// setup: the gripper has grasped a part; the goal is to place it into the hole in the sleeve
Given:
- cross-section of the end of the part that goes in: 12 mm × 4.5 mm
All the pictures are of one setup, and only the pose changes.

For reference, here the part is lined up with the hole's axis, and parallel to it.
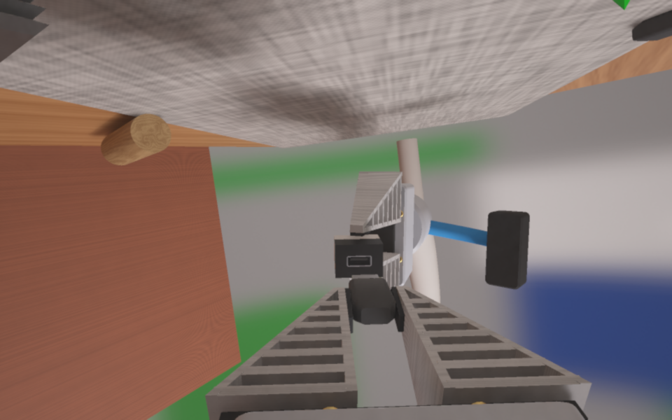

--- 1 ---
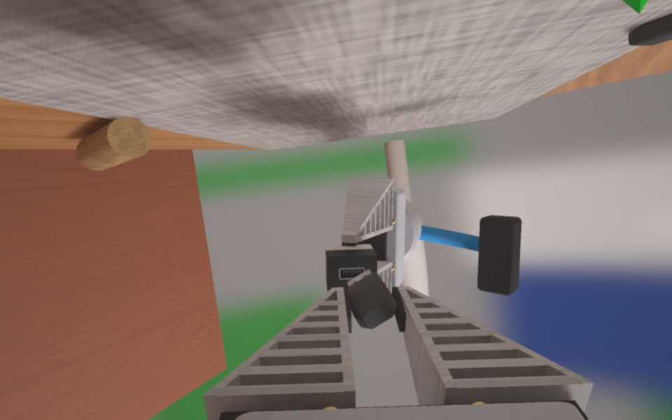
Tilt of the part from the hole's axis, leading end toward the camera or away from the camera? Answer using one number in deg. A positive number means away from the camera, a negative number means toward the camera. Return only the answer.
-1
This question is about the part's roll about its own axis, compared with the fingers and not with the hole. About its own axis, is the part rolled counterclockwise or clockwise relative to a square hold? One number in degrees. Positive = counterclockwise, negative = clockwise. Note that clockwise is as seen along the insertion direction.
29
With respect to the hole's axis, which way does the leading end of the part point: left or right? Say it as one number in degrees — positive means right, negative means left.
-2
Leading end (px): (360, 279)
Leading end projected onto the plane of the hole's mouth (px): (355, 266)
